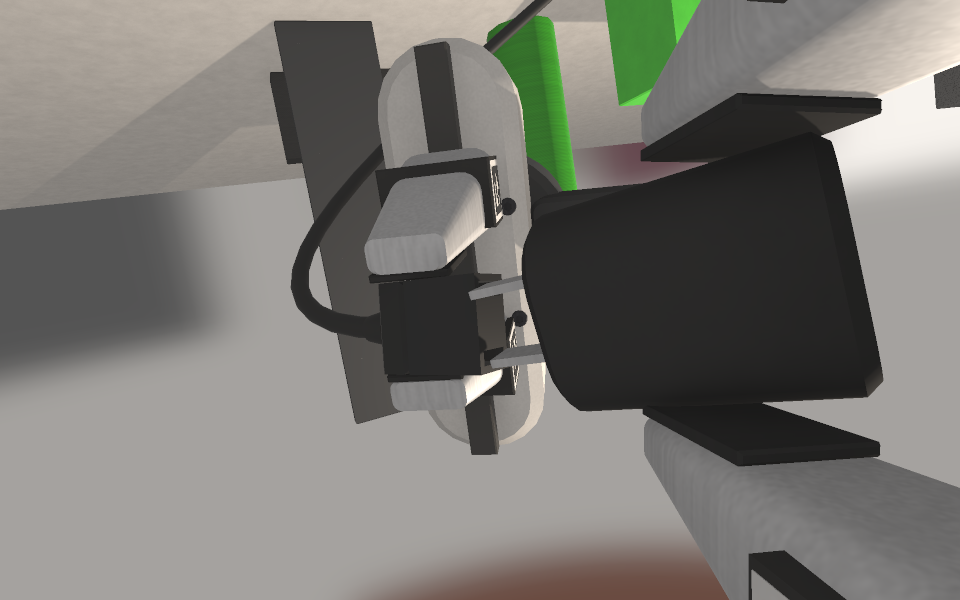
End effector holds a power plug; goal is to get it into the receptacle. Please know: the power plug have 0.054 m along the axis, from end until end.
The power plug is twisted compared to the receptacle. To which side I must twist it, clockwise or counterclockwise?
Clockwise
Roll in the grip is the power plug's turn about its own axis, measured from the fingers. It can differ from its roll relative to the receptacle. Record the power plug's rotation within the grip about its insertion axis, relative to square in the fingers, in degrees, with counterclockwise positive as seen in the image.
+14°
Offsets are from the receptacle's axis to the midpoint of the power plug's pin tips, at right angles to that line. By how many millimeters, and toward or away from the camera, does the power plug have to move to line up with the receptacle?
3 mm away from the camera.
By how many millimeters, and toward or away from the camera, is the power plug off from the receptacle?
3 mm toward the camera.
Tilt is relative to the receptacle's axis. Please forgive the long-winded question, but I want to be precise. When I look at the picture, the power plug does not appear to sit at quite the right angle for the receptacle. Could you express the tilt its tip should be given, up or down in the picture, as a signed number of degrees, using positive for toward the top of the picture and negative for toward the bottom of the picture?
+6°
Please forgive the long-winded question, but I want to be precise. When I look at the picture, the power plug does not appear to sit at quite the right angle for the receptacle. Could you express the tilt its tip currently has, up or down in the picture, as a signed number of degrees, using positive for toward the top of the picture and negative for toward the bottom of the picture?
-6°
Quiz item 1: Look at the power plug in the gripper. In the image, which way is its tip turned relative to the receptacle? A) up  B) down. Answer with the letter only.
B
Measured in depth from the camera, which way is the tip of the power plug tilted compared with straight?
Away from the camera
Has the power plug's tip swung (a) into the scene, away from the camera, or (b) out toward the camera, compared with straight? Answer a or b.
a
